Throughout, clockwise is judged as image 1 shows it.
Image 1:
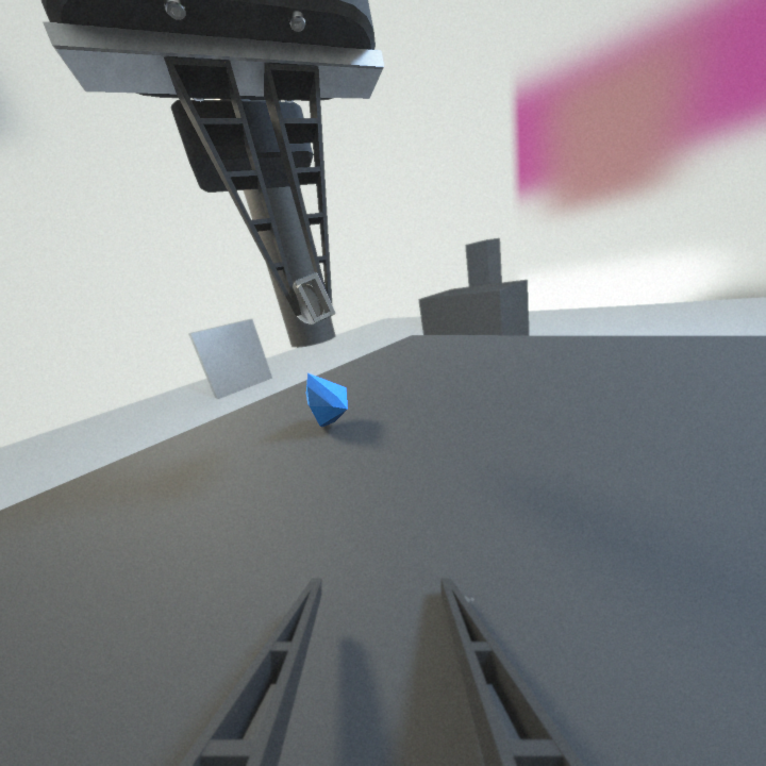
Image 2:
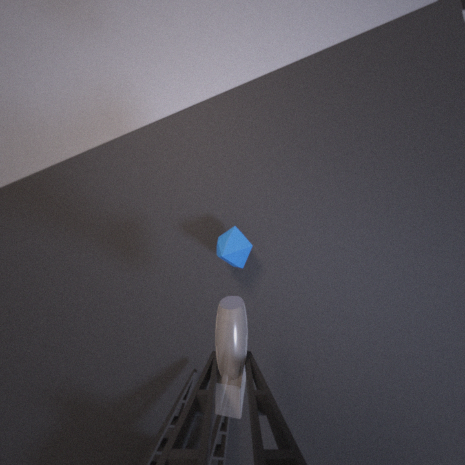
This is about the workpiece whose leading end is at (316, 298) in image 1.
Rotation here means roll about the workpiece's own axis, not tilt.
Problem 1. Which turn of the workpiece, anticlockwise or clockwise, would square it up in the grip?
Clockwise
